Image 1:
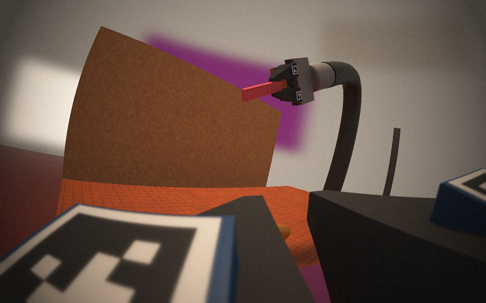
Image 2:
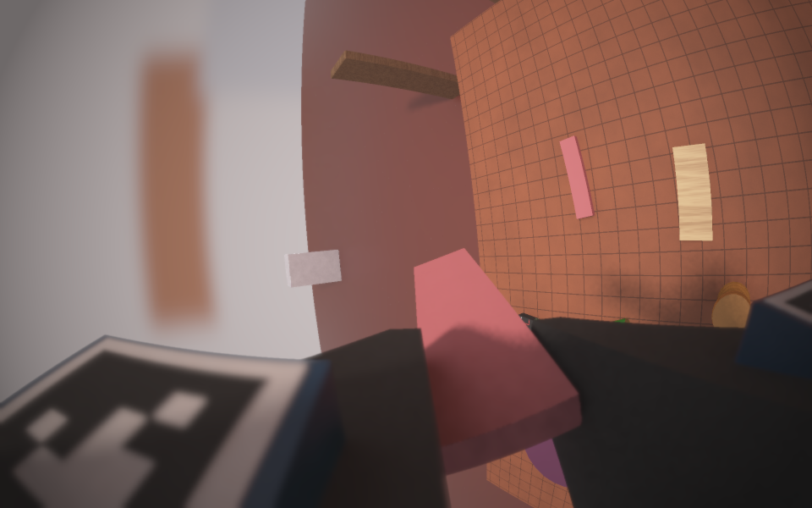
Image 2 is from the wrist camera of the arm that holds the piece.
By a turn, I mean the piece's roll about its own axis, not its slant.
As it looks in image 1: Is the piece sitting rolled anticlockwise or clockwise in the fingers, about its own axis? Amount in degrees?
clockwise, 19 deg
